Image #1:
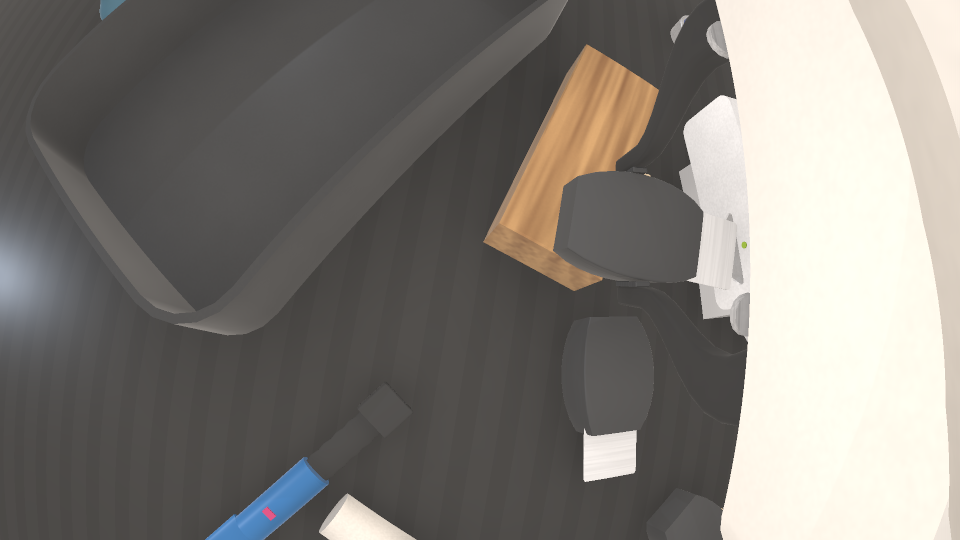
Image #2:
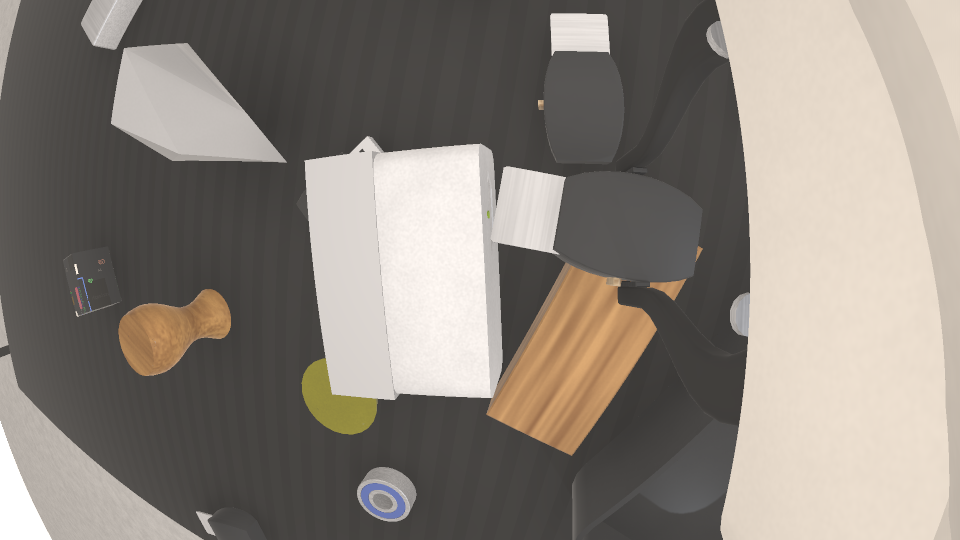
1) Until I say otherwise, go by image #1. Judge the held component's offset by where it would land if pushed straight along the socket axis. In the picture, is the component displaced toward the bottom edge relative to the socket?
Yes
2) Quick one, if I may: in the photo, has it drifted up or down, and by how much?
Down, 2.1 mm
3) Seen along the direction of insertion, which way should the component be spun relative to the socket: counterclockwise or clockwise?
It should be spun counterclockwise.
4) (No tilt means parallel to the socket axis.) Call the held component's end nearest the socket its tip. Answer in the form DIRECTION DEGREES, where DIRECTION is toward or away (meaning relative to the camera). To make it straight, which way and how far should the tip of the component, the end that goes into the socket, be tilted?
away 8
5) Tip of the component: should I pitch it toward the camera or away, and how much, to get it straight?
Away, 8°
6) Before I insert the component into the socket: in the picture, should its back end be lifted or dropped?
Dropped
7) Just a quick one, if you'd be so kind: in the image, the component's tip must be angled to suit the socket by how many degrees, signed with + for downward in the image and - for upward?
-11°
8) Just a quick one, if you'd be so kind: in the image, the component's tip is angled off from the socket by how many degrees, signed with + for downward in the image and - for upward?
+11°
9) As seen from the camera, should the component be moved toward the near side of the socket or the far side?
far
